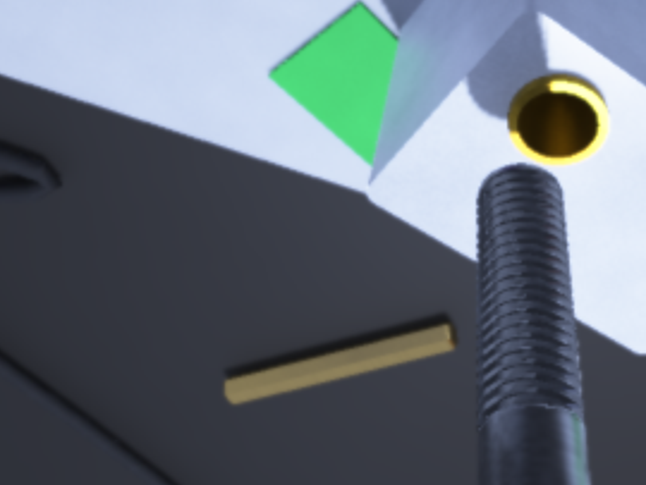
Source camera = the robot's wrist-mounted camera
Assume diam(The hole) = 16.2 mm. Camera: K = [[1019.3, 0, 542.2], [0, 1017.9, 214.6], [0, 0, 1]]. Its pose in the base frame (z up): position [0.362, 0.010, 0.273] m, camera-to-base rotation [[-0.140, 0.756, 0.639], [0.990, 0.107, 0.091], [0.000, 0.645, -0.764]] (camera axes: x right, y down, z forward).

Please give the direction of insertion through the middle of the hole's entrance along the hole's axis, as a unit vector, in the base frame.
[0.00, 0.00, -1.00]
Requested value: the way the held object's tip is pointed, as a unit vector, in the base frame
[-0.03, -0.05, -1.00]
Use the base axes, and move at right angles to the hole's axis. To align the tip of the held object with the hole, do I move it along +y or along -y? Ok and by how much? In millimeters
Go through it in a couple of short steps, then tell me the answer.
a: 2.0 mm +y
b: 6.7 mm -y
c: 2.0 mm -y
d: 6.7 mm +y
Move right ≈ 7.1 mm, along [-0.14, 0.99, 0.00]
Move to the far side ≈ -2.2 mm, along [0.99, 0.14, 0.00]
y: 7.1 × 0.99 + -2.2 × 0.14 = 6.7 mm
Answer: d
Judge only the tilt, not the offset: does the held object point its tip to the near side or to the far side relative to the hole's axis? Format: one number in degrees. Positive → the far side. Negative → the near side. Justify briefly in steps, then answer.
Tip at [520, 194]
50 mm back along its center line: [530, 420]
If it were straight, that would be at [514, 412]
The difference has a component of 8.6 px to the far side
At about 4.4 px/mm, that's 8.6 / 4.4 = 2.0 mm
Its rear end leans asin(2.0 / 50) = 2° that way, so its tip points to the near side
Answer: -2
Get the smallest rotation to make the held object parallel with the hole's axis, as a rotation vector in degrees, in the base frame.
[3, -2, 0]
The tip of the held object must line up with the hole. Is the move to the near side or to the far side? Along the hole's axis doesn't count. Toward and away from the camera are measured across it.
near side
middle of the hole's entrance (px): [558, 125]
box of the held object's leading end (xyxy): [480, 163, 559, 223]
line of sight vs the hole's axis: 35°
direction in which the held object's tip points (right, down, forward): [-0.05, -0.67, 0.74]
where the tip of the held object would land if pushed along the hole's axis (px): [521, 134]
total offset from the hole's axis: 7.4 mm
